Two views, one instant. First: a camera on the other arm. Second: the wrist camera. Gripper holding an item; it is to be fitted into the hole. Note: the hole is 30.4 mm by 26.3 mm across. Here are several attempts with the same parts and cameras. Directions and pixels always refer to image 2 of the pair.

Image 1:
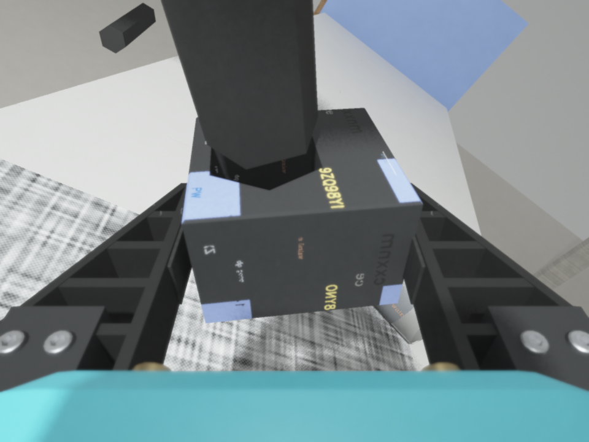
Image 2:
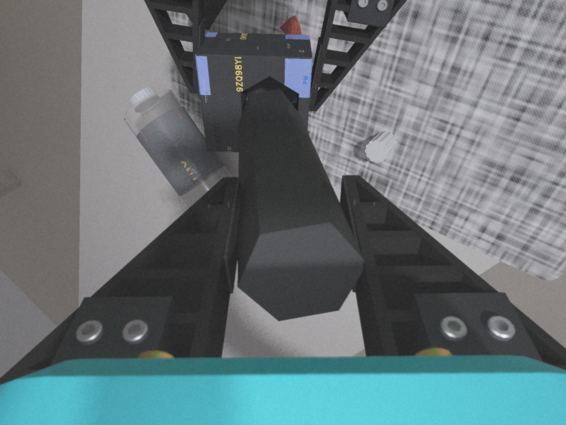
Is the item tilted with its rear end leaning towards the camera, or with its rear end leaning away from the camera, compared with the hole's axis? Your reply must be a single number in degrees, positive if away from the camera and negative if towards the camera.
-10
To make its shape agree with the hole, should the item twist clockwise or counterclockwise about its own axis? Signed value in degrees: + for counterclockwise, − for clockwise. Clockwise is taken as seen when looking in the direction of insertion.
21
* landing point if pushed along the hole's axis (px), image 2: [269, 112]

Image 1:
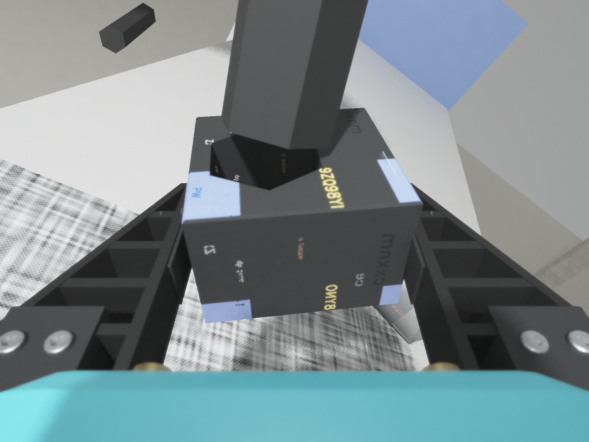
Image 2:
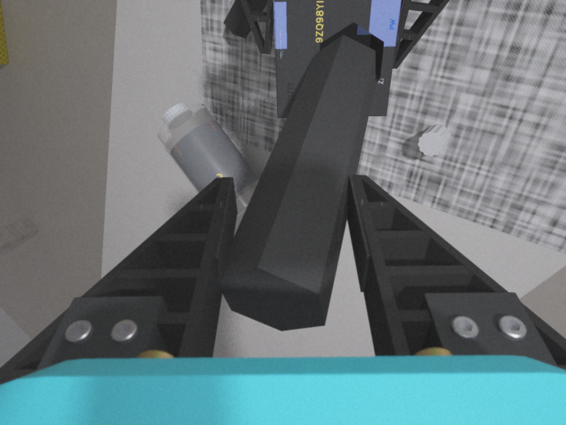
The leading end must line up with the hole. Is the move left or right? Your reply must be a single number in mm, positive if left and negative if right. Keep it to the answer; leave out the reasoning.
-3
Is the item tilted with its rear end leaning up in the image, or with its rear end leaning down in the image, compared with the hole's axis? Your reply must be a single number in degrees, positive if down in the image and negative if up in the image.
15
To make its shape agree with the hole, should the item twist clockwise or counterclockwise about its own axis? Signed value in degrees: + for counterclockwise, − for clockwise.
-7
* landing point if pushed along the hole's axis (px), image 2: [344, 66]
